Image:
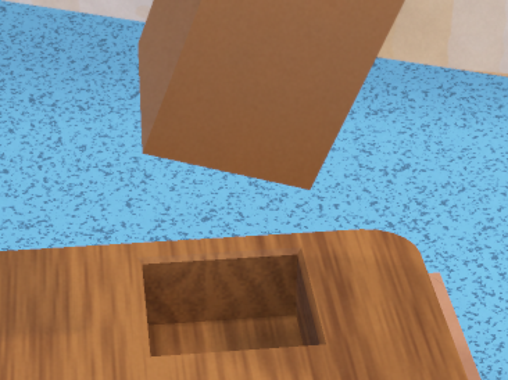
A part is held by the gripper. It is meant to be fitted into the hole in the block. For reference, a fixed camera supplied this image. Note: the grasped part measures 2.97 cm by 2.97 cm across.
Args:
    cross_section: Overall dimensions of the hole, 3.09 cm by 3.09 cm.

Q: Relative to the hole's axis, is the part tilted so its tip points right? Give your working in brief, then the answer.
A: Tip at [222, 115]
20 mm back along its center line: [260, 24]
If it were straight, that would be at [220, 7]
The difference has a component of 40.1 px right
At about 6.04 px/mm, that's 40.1 / 6.04 = 6.6 mm
Its top leans asin(6.6 / 20) = 19° that way, so its tip points left
Answer: No

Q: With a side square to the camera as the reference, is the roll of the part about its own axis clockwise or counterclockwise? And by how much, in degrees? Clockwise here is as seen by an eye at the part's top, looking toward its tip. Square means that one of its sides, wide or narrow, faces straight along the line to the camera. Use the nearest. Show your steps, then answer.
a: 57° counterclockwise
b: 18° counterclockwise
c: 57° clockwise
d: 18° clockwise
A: Across its tip, its midline runs from [139, 96] to [301, 133]
Square to the camera, that would run from [143, 81] to [300, 149]
So it's rolled about 18° counterclockwise
Answer: b

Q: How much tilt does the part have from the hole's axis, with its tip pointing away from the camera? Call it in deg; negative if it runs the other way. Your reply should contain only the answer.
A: 11
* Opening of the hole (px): [227, 299]
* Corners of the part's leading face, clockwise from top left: [137, 44], [293, 81], [310, 190], [142, 153]
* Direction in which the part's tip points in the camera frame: [-0.36, 0.65, 0.67]
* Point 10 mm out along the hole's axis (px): [226, 254]

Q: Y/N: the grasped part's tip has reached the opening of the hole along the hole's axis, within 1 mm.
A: No
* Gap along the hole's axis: 38.7 mm
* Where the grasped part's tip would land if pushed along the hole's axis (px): [225, 298]
